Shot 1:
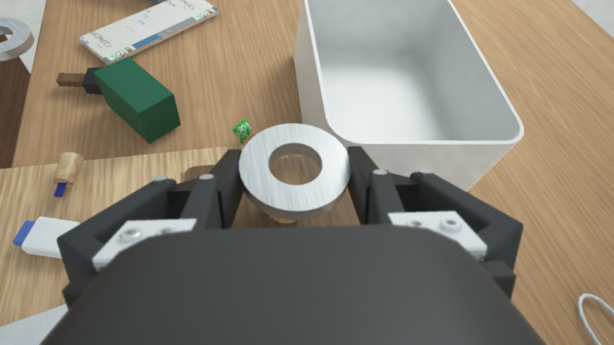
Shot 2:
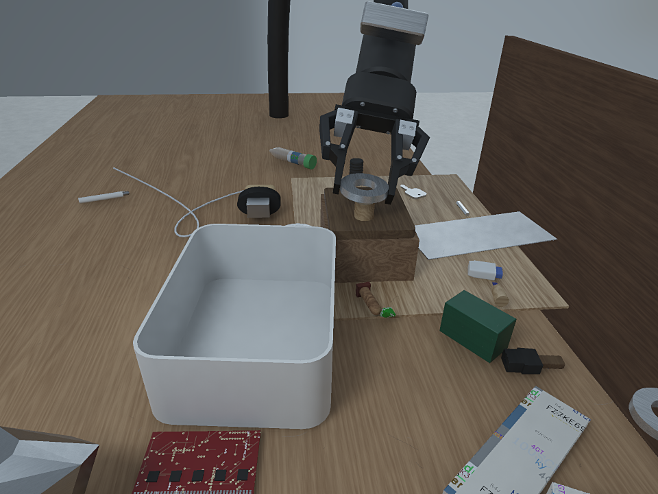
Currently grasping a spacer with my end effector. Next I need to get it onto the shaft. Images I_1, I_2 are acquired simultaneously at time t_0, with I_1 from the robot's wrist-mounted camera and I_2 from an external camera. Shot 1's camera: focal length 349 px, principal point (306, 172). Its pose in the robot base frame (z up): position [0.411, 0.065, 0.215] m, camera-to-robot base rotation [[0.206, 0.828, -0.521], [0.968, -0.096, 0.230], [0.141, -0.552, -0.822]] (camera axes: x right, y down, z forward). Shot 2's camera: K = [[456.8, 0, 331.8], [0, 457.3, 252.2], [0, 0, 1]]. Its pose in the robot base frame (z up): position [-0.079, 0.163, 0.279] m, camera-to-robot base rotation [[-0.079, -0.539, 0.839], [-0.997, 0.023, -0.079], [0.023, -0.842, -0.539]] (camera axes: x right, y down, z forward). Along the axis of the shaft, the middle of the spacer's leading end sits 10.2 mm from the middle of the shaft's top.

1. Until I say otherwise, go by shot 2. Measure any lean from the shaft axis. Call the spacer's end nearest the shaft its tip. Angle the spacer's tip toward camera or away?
toward
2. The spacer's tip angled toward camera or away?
away
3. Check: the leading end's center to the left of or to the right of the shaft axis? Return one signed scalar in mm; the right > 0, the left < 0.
-2
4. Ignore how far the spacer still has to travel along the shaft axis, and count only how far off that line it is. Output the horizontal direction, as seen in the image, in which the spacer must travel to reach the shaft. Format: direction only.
right
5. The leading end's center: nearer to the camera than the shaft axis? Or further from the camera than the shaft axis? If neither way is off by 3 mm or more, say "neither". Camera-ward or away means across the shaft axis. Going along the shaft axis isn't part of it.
neither
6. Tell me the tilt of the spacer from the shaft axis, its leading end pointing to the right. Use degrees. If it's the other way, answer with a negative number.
-4
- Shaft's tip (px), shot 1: (288, 187)
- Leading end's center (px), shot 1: (294, 173)
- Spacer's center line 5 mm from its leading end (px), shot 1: (295, 166)
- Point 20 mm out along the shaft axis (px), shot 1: (292, 162)
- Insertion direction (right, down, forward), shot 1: [-0.14, 0.55, 0.82]
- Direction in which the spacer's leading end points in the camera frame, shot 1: [-0.07, 0.61, 0.79]
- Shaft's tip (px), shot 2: (365, 200)
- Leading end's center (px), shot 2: (363, 191)
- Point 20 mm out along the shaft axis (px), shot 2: (366, 182)
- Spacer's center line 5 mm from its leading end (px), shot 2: (364, 186)
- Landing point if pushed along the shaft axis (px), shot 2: (363, 200)
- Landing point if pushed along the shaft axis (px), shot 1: (292, 185)
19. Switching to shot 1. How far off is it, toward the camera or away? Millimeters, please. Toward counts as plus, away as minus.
-1 mm
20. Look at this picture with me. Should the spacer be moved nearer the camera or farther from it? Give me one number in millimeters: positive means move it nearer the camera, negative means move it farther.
+1 mm
